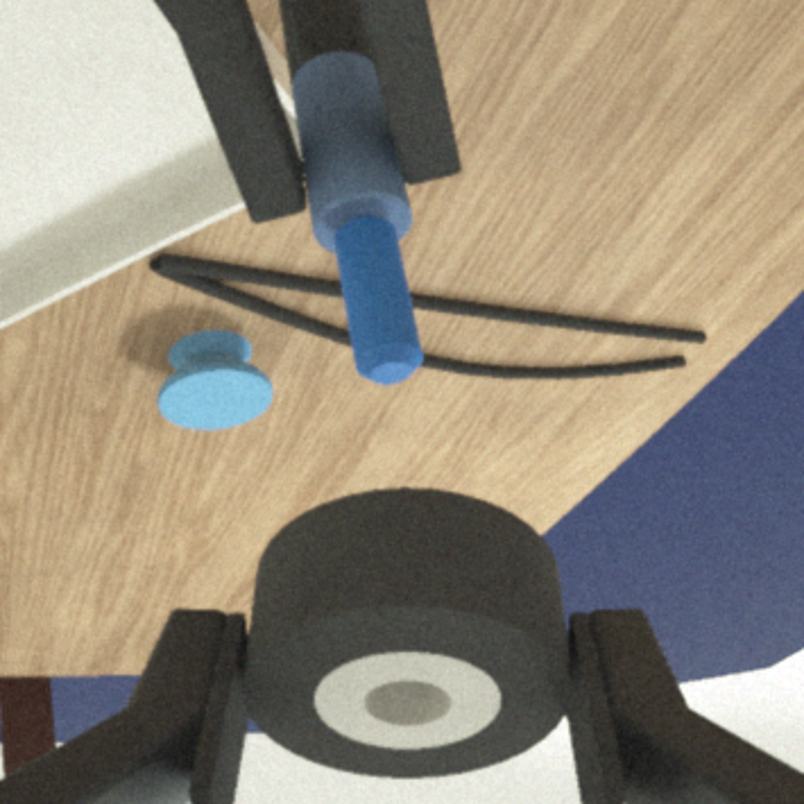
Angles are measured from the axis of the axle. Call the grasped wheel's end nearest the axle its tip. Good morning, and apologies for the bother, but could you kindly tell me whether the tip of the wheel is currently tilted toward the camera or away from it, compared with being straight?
Away
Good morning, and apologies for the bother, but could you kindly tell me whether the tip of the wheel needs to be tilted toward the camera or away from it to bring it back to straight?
Toward
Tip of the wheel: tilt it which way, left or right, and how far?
8° to the left
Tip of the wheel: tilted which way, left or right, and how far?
8° to the right
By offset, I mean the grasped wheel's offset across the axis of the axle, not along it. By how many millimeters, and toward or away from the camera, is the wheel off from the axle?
2 mm away from the camera.
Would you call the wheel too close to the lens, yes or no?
No
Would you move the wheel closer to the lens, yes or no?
Yes
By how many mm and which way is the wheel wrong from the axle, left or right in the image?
3 mm left
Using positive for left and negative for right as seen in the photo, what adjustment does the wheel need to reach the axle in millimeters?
-3 mm
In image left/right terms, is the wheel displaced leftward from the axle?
Yes
